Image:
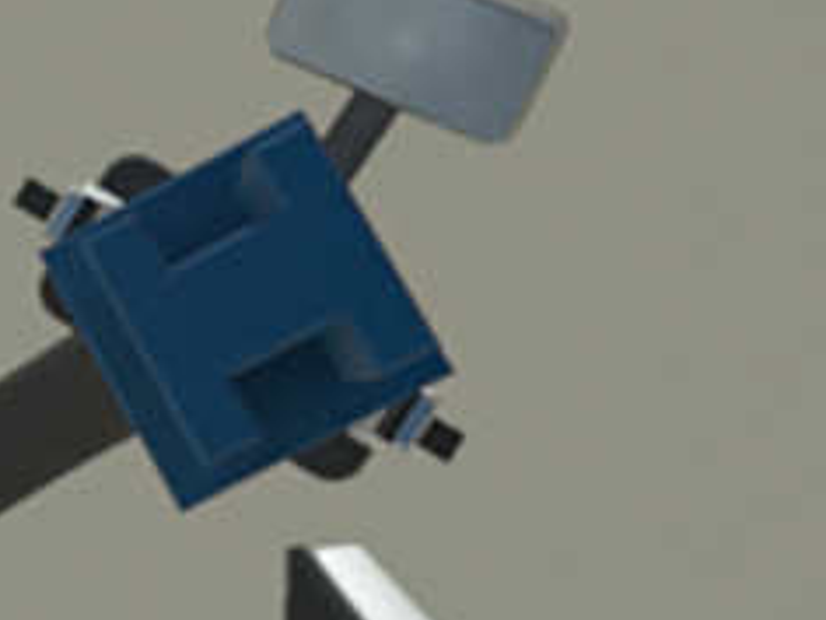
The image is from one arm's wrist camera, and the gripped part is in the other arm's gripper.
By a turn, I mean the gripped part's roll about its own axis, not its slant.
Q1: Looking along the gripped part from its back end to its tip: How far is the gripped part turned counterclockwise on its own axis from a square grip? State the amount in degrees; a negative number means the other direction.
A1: +30
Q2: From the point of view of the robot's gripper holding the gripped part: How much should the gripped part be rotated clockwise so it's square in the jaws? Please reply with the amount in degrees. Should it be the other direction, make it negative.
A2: +30
